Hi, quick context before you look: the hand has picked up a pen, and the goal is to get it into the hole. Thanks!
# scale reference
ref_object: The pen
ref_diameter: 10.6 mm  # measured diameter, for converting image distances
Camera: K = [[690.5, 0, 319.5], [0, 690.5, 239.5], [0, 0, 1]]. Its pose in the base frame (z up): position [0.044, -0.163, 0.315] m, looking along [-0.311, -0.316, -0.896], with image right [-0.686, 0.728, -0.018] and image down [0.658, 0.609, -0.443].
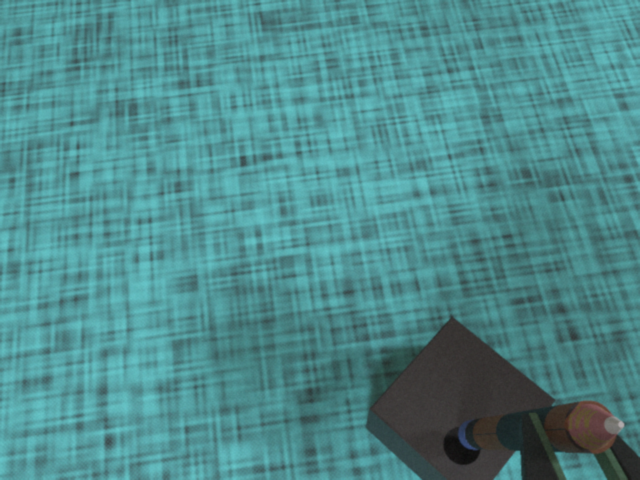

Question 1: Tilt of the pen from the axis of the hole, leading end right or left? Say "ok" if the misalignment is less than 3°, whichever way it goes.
ok

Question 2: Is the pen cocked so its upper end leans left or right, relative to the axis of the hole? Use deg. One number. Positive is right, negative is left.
0.1

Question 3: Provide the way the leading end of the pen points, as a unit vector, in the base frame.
[-0.12, -0.12, -0.99]

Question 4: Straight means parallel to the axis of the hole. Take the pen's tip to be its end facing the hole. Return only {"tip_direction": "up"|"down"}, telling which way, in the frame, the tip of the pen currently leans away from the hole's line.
{"tip_direction": "up"}

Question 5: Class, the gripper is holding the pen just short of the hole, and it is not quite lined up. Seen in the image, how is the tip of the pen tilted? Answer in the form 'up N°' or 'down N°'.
up 9.8°

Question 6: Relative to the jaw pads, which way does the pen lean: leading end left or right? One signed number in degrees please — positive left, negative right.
0.0

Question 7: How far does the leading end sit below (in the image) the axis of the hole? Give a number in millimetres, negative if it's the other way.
-2.5

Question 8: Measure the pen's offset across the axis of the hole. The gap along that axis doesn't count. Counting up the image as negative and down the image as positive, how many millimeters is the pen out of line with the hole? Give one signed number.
-2.5 mm

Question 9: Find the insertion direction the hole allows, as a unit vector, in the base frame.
[0.00, 0.00, -1.00]
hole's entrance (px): [462, 445]
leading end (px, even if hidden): [471, 434]
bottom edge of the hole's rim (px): [463, 465]
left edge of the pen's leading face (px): [460, 434]
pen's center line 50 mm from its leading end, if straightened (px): [500, 404]
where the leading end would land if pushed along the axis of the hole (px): [467, 438]
